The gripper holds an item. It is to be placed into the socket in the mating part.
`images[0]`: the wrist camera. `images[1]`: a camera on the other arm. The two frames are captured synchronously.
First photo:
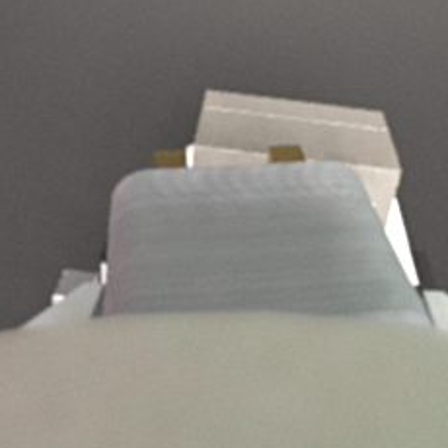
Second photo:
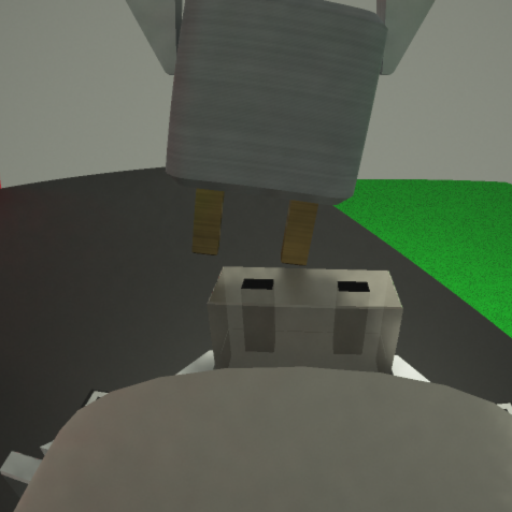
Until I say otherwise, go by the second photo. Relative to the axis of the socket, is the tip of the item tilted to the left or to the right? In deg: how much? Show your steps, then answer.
Tip at [249, 256]
50 mm back along its center line: [280, 49]
If it were straight, that would be at [244, 47]
The difference has a component of 36.3 px to the right
At about 4.68 px/mm, that's 36.3 / 4.68 = 7.8 mm
Its tail end leans asin(7.8 / 50) = 9° that way, so its tip points to the left
=> 9° left
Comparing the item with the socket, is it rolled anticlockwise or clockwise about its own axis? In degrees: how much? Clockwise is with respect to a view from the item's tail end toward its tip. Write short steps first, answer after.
Across its tip, its midline runs from [193, 250] to [305, 263]
Matched to the socket, that would run from [194, 247] to [305, 266]
So it's rolled about 6° anticlockwise
=> 6° anticlockwise
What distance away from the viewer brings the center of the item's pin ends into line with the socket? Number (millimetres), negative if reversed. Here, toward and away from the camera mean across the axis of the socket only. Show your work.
The second photo: tip at [249, 256], socket at [305, 285]
The first photo: tip at [227, 156], socket at [292, 197]
Let g be the gap along the axis, d the offset away from the second photo's camera, and s the offset to the right in the second photo
s ≈ -13.3 mm
In the second photo it looks 6.7 mm out along the axis: 0.87 g + 0.49 d + 0.04 s = 6.7
In the first photo it looks -8.5 mm out along the axis: 0.51 g - 0.85 d + 0.08 s = -8.5
Solving: g = 2.5 mm, d = 10.3 mm
=> -10.3
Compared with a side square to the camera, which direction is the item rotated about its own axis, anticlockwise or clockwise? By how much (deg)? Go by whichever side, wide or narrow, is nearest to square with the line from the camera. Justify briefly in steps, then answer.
Across its tip, its midline runs from [193, 250] to [305, 263]
Square to the camera, that would run from [193, 249] to [305, 264]
So it's rolled about 1° anticlockwise
=> 1° anticlockwise
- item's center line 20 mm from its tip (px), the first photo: [238, 211]
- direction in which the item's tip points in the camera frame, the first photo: [-0.10, -0.45, 0.89]
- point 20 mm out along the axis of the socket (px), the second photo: [307, 201]
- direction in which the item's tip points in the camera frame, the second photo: [-0.17, 0.88, 0.45]
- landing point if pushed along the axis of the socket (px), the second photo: [249, 266]
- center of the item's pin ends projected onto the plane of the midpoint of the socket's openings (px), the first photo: [228, 149]
